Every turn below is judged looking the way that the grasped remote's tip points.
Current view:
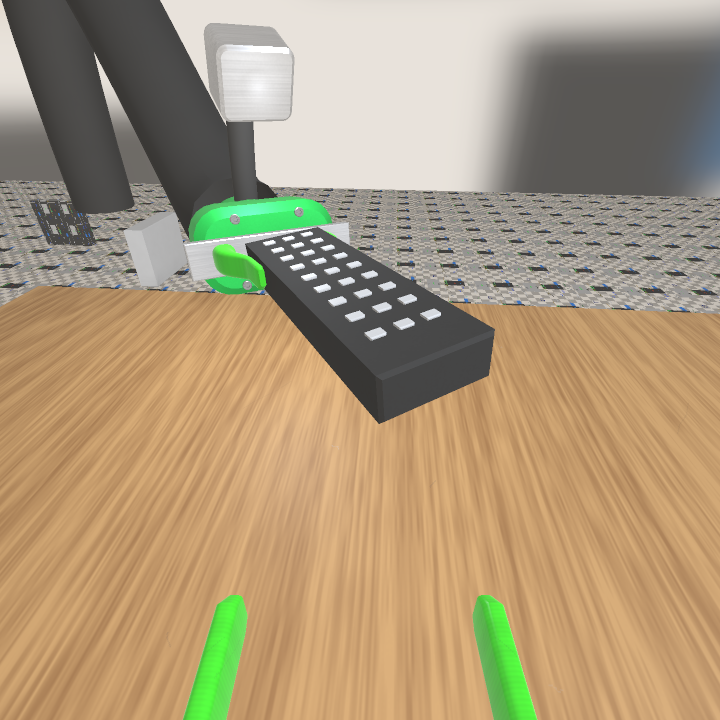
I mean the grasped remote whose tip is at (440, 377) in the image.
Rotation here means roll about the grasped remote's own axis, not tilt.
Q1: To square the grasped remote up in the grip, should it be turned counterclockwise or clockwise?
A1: Counterclockwise
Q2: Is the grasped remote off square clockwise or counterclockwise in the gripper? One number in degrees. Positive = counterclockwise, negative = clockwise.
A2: -5
